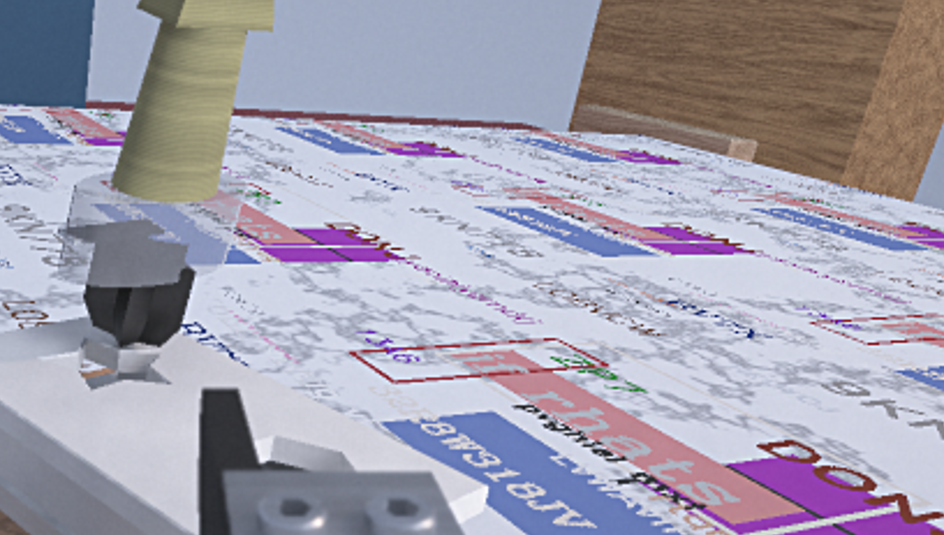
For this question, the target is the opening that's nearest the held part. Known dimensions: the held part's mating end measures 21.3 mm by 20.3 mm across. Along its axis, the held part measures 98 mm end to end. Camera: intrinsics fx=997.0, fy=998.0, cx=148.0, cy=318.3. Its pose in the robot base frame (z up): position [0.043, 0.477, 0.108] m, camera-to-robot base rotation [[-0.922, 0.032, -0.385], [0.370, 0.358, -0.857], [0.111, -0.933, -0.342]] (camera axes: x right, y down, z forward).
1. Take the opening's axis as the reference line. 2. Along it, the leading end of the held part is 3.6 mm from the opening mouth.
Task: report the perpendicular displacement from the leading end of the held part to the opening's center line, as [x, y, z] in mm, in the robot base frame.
[6.7, 7.5, 0.0]
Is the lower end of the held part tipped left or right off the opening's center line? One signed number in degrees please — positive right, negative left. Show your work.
Lower end at (129, 331)
50 mm back along its center line: (185, 105)
If it were straight, that would be at (156, 94)
The difference has a component of 29.8 px right
At about 5.19 px/mm, that's 29.8 / 5.19 = 5.7 mm
Its top leans asin(5.7 / 50) = 7° that way, so its lower end points left
=> -7
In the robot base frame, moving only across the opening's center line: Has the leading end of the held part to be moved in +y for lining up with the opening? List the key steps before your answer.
Move right ≈ -3.3 mm, along [-0.92, 0.38, 0.00]
Move away from the camera ≈ -9.5 mm, along [-0.38, -0.92, 0.00]
y: -3.3 × 0.38 + -9.5 × -0.92 = 7.5 mm
=> yes
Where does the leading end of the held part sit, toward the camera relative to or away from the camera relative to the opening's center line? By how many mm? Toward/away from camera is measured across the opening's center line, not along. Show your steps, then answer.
Lower end at (129, 331), opening at (110, 363)
Gap along the axis ≈ 3.6 mm
Pushed straight in, it lands at (127, 347)
Its miss has a component of 17.3 px away from the camera
Scale that way ≈ 1.81 px/mm
Offset = 17.3 / 1.81 = 9.6 mm
=> 9.6 mm away
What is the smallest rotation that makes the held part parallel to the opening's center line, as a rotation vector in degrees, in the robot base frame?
[9, 3, 0]
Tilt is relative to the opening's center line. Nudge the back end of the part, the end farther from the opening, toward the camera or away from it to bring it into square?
Away from it
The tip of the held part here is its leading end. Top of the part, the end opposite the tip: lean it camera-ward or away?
Away
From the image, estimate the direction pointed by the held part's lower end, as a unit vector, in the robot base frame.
[0.06, -0.16, -0.99]
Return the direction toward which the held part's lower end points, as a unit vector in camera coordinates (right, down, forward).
[-0.22, 0.87, 0.45]
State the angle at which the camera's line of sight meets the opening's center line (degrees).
67
